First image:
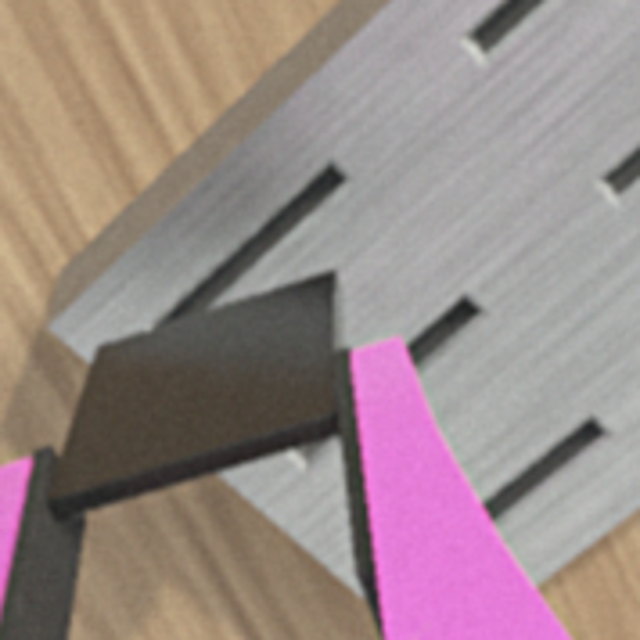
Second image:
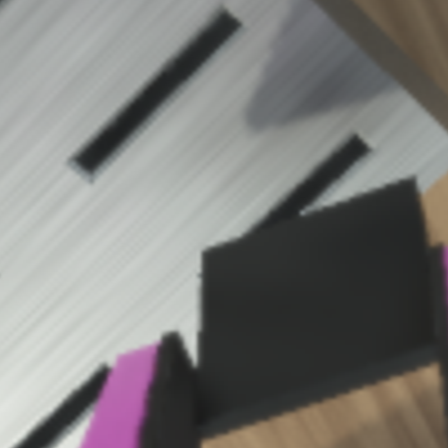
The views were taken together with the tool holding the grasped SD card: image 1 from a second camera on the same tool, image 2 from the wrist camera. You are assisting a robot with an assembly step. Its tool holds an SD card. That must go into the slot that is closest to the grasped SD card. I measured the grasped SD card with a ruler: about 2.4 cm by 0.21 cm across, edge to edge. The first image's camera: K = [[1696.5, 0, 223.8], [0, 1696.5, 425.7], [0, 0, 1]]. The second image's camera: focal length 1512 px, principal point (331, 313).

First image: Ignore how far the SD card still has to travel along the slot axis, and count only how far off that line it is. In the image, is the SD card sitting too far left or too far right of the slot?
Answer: Left
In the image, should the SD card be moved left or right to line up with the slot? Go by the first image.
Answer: Right
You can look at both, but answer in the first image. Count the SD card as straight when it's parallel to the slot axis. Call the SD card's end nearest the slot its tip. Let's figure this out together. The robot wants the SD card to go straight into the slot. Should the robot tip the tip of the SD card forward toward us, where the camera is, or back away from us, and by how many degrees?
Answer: Forward toward us, 4 degrees.
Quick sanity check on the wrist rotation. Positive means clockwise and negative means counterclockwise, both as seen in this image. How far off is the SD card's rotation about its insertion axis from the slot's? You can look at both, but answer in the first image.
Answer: 24°
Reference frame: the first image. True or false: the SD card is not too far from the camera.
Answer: False
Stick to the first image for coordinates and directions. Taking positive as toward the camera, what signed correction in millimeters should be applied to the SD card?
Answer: +3 mm
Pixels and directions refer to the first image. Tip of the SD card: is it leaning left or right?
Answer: Right.
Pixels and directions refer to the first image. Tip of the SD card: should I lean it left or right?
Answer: Left.
